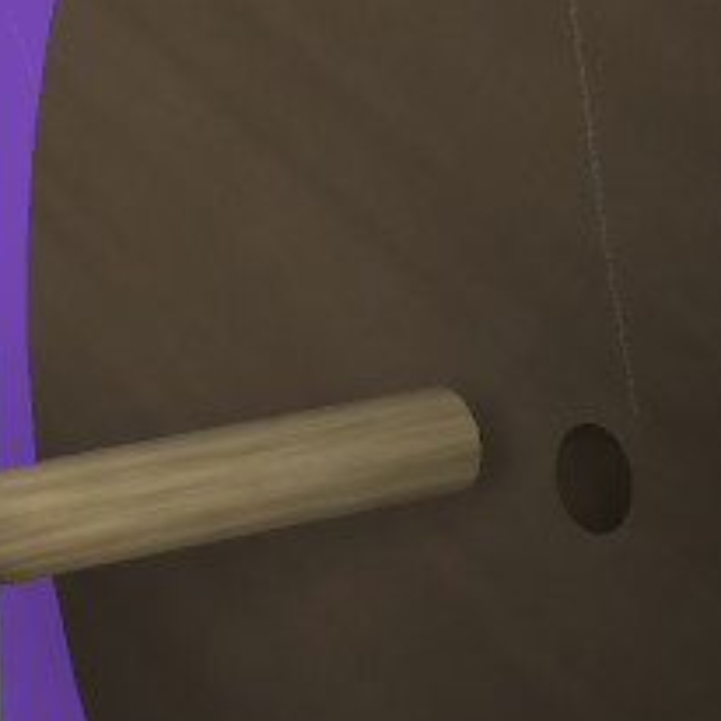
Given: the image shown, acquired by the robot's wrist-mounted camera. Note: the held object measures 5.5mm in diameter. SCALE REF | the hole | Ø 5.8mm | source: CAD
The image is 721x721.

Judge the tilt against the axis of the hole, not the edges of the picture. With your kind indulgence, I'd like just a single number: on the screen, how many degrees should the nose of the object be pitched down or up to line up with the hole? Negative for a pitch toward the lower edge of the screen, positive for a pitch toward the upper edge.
-5°

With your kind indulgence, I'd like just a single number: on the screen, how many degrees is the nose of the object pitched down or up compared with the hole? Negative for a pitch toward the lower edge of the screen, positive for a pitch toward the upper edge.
+5°

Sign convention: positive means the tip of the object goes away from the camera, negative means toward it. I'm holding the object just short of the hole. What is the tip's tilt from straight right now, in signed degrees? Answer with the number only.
-2

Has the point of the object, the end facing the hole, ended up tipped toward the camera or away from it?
Toward the camera

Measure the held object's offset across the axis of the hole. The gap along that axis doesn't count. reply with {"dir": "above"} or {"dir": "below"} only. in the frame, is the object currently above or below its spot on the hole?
{"dir": "above"}

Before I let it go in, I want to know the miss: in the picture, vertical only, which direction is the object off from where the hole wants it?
Up

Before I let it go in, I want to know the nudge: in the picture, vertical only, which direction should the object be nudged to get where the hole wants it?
Down
